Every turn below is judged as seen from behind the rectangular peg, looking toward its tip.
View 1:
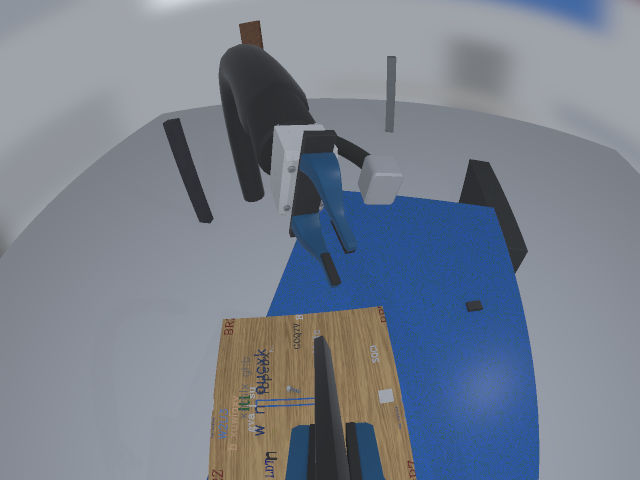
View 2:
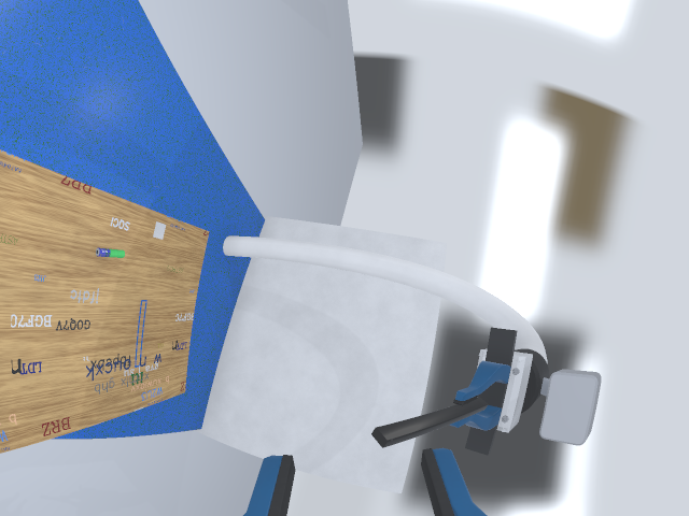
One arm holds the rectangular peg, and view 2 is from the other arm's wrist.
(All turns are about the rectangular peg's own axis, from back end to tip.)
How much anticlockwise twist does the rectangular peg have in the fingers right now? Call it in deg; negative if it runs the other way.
23
